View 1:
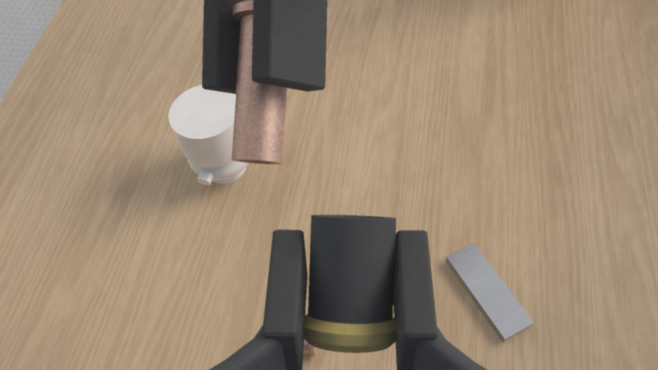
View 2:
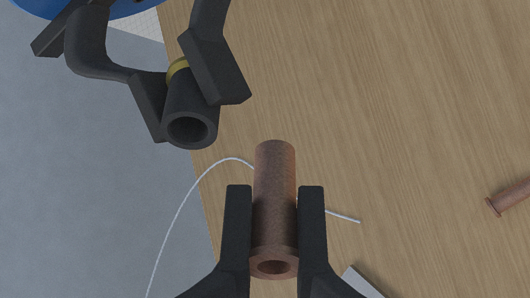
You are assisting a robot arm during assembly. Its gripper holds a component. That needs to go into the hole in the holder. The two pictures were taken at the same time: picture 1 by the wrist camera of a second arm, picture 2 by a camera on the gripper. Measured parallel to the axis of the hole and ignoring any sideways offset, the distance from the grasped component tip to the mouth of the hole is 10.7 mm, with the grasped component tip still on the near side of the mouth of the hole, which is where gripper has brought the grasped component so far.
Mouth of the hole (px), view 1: x=353, y=216
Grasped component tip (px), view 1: x=256, y=161
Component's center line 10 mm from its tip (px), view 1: x=259, y=116
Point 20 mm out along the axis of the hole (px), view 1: x=357, y=114
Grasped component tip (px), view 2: x=274, y=152
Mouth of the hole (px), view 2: x=188, y=131
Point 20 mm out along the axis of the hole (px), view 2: x=179, y=187
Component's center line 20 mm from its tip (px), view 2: x=274, y=216
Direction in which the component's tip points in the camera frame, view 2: [0.01, -0.80, 0.61]
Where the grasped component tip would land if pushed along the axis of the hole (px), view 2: x=275, y=123
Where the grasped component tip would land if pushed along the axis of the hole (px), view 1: x=255, y=210
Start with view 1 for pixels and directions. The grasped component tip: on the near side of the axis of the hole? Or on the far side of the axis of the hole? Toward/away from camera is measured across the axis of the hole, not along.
Far side
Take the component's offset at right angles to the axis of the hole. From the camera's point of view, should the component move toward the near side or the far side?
Toward the near side.
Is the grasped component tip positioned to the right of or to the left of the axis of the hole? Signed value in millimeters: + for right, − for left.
-20.4
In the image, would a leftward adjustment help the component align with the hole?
No
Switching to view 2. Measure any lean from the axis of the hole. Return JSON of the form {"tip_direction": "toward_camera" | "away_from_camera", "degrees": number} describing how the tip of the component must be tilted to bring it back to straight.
{"tip_direction": "away_from_camera", "degrees": 3}
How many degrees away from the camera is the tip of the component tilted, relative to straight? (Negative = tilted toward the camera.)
-3°
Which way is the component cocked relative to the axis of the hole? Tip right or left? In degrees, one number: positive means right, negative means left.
-1
